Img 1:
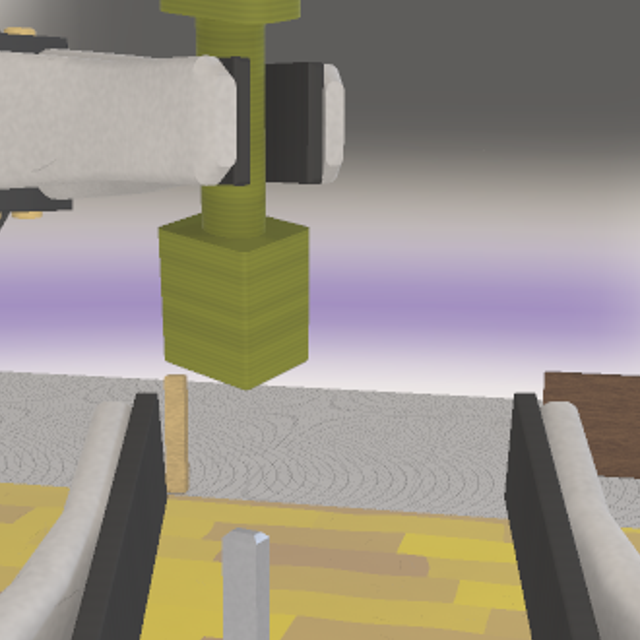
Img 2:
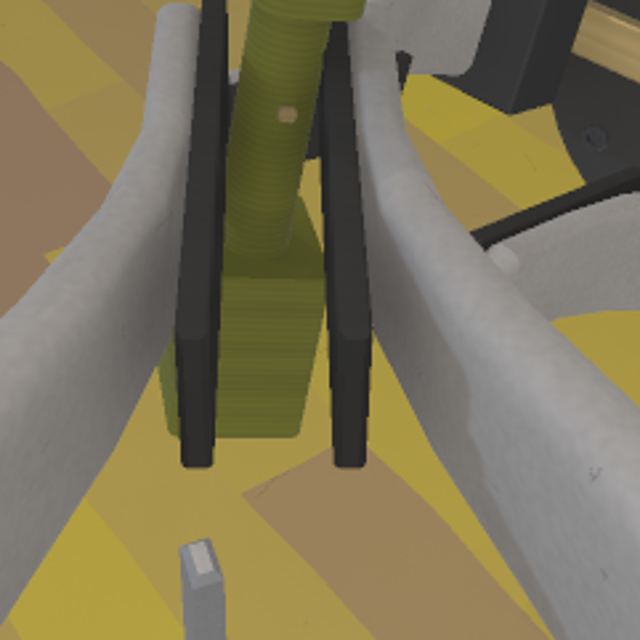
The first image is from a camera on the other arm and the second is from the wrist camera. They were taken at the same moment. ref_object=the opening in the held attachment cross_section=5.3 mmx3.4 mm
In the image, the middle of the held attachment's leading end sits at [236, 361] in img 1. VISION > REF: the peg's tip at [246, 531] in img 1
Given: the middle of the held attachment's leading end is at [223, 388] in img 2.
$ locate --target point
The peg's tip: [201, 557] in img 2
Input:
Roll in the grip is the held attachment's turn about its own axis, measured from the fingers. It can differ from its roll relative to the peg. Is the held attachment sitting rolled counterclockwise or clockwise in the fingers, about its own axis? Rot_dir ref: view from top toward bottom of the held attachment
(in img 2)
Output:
Counterclockwise
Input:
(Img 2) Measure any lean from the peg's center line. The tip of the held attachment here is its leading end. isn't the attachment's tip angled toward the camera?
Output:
yes
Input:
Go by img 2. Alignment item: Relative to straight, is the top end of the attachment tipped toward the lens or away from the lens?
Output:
The top end is tipped 10° away from the lens.
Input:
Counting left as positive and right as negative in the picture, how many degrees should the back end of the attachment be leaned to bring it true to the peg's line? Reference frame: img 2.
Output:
10°
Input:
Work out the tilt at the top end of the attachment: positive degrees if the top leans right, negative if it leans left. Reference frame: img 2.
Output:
+10°
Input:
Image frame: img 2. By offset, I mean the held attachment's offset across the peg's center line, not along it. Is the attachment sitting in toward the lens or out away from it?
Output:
out
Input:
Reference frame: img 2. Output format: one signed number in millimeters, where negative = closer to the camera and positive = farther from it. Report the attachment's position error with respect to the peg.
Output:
1
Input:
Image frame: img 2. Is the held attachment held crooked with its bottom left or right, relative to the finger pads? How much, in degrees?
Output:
Left, 9°
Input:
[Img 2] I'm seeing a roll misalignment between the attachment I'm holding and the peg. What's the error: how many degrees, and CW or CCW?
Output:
9° CW
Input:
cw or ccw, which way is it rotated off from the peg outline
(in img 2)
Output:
cw
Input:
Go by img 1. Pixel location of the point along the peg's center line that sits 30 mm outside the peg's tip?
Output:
[245, 292]
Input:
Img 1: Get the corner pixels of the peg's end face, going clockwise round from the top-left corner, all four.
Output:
[231, 530], [237, 527], [261, 531], [254, 535]
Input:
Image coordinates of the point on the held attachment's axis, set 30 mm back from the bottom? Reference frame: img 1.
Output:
[231, 107]
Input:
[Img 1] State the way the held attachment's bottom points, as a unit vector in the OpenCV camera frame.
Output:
[-0.02, 0.90, 0.44]
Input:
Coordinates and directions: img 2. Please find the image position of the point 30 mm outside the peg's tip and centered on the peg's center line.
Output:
[191, 339]
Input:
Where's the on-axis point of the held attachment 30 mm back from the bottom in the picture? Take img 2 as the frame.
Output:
[276, 91]
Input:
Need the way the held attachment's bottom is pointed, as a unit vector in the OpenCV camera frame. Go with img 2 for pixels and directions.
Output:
[-0.16, 0.92, 0.37]
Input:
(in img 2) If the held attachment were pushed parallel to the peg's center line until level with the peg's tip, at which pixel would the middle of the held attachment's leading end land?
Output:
[228, 543]
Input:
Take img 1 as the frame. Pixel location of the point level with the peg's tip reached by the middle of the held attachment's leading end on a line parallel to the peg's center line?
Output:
[237, 538]
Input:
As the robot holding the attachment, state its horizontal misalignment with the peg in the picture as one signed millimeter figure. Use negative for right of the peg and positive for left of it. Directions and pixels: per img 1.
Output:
+1 mm
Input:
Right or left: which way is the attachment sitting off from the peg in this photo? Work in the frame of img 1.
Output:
left
